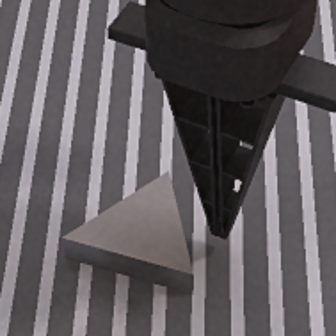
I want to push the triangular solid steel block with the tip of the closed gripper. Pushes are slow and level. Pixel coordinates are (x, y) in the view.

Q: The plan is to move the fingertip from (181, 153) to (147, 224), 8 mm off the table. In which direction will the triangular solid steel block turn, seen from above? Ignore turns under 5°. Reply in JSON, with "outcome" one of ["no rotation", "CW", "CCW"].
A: {"outcome": "no rotation"}
